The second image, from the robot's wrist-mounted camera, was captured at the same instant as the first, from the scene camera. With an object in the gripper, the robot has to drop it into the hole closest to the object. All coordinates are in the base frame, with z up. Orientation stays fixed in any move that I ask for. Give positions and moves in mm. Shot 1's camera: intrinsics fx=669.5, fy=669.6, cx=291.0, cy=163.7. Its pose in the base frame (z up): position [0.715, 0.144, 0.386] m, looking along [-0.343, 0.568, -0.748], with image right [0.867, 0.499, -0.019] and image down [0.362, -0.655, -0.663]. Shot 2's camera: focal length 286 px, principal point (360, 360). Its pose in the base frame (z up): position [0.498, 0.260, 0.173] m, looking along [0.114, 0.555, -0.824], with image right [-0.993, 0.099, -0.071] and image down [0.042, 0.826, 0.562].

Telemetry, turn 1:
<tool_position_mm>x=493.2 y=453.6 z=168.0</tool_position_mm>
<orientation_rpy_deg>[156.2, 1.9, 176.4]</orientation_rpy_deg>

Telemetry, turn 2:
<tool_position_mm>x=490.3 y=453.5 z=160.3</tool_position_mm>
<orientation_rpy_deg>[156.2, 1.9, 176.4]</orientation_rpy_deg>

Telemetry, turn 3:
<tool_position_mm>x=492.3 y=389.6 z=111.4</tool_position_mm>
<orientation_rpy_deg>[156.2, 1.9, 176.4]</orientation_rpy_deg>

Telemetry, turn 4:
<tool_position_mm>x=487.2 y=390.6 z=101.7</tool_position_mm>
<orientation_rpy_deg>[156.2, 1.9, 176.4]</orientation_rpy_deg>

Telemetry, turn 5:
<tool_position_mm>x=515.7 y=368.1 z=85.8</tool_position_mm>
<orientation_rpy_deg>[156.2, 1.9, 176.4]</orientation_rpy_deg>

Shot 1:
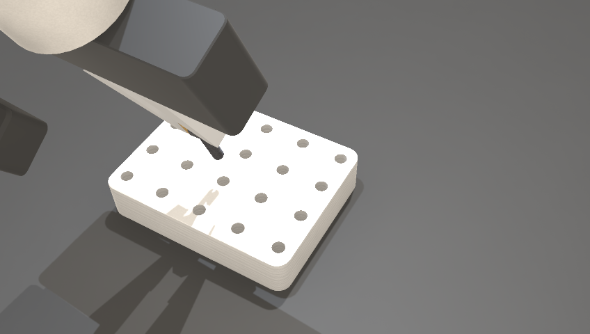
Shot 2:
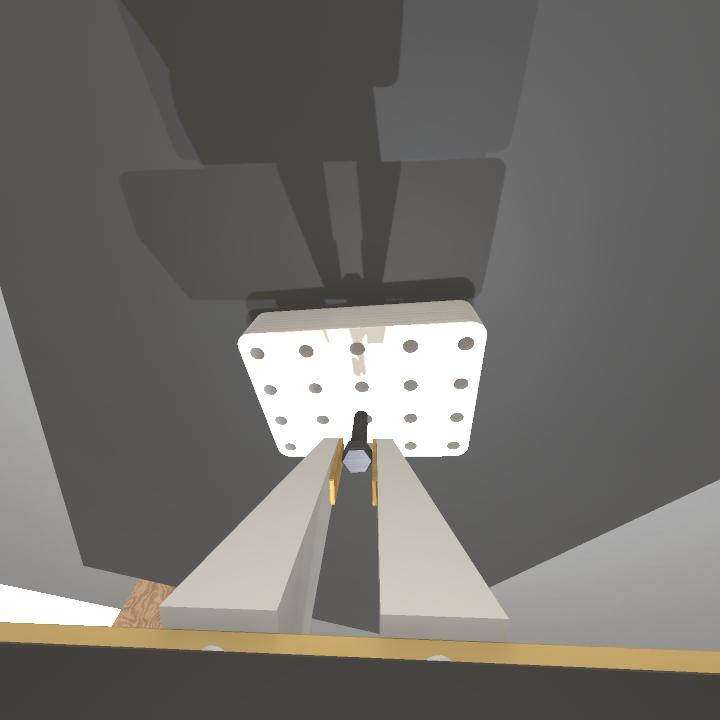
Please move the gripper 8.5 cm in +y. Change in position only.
x=0.0 y=85.0 z=0.0
